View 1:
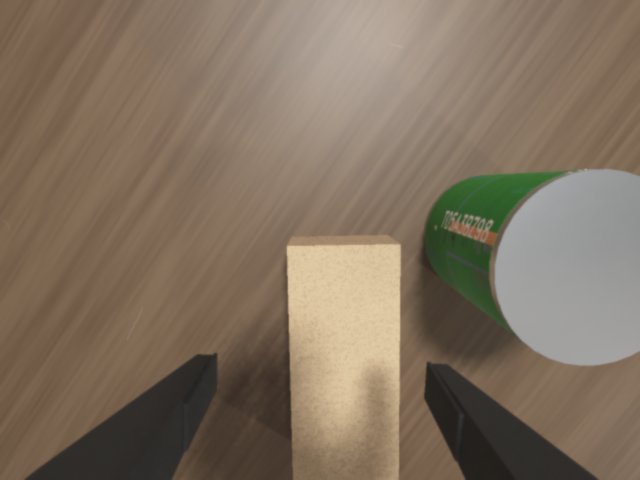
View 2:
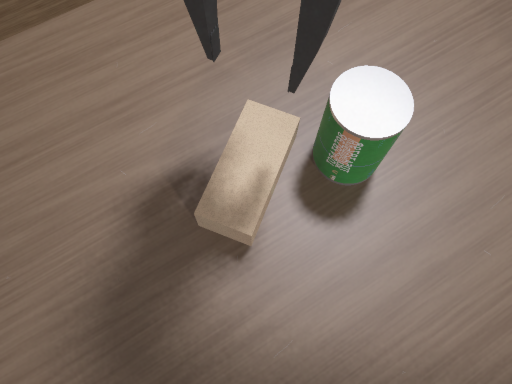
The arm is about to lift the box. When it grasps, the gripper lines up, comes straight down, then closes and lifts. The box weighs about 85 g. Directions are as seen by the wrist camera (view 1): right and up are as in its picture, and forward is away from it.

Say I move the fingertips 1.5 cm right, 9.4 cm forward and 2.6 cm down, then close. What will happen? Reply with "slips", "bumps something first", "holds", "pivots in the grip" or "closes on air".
closes on air
